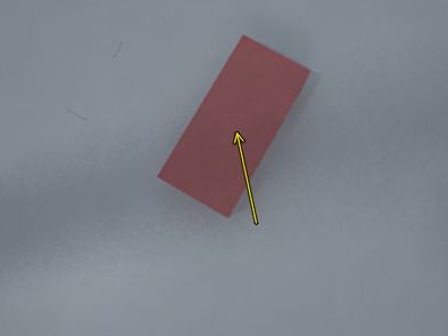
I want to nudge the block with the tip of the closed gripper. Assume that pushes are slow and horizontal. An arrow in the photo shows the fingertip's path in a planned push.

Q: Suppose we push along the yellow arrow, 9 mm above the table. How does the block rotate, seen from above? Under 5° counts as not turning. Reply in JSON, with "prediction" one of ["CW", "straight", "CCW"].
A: {"prediction": "CW"}
